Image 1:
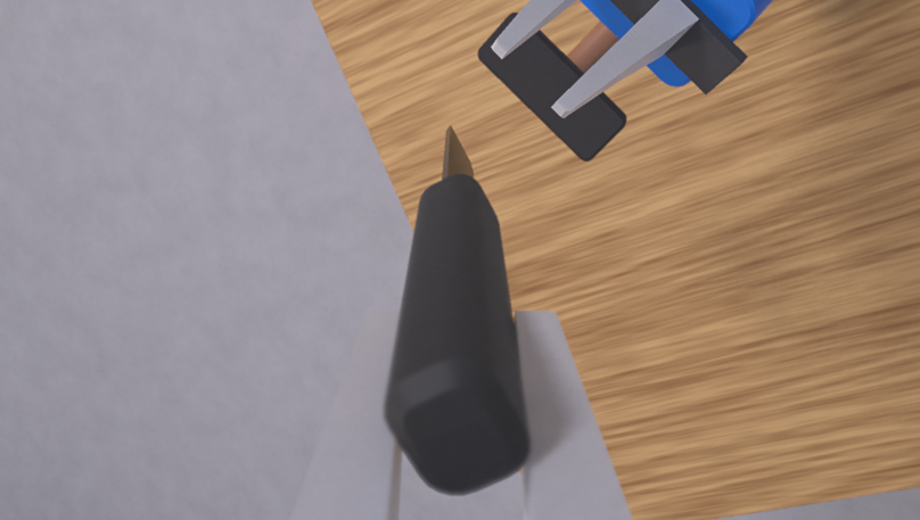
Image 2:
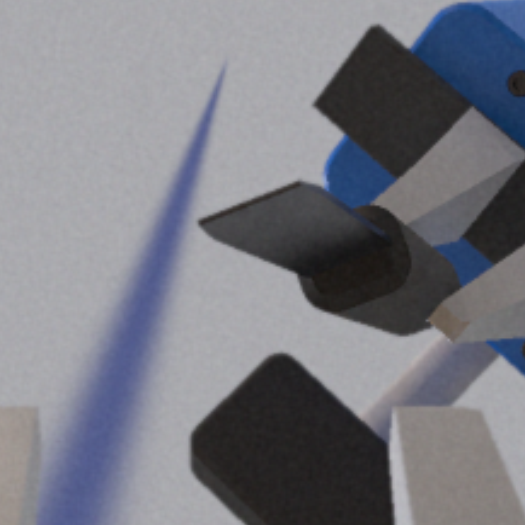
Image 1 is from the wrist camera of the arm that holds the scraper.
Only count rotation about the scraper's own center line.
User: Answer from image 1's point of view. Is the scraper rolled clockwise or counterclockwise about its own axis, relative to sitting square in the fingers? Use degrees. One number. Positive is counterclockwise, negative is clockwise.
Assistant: +27.8
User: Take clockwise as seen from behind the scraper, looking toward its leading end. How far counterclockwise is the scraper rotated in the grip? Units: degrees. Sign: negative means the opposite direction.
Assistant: +27.8
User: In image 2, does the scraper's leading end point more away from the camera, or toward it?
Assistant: Toward
